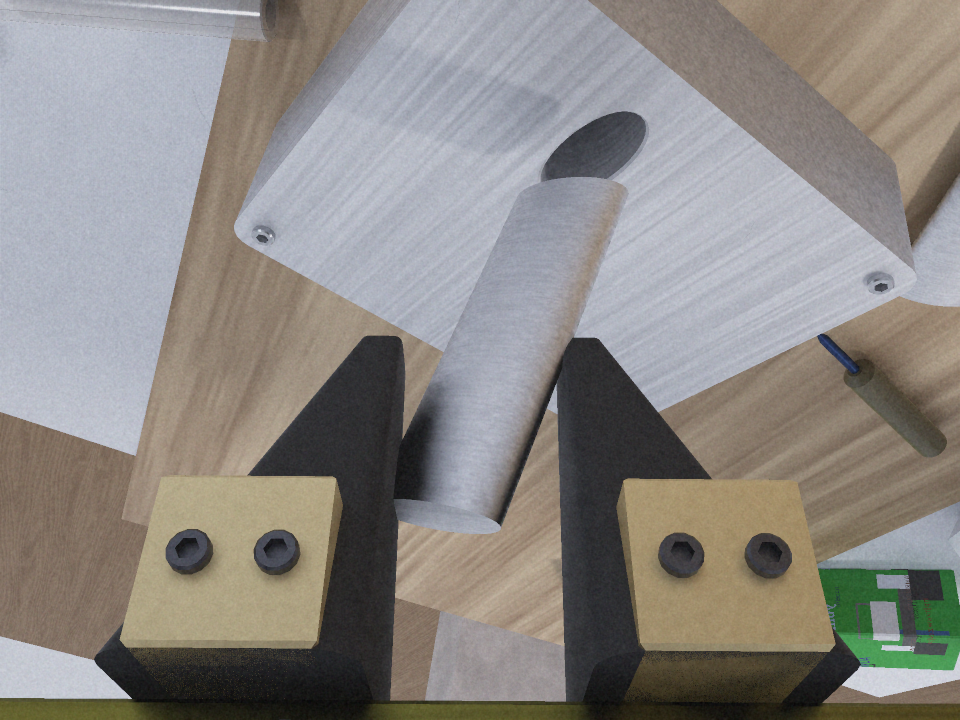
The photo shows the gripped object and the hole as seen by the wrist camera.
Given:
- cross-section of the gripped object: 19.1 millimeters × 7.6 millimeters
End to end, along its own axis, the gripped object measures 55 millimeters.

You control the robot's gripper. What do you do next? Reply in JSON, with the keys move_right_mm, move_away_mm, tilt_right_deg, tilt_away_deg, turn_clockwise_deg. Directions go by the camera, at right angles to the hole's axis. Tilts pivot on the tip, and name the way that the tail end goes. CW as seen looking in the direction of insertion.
{"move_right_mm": 2.5, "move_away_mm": 0.9, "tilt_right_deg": 12, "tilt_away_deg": -3, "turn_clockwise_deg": -25}
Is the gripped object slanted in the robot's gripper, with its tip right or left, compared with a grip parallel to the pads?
right
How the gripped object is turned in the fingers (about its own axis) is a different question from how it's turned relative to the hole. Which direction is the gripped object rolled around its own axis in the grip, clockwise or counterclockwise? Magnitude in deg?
counterclockwise, 28.9°
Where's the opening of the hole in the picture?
(590, 158)
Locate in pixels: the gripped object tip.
(570, 196)
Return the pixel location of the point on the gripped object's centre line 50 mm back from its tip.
(449, 479)
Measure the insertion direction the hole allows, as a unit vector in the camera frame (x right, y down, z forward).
[0.14, -0.81, 0.57]
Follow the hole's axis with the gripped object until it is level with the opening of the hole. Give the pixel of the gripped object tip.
(575, 152)
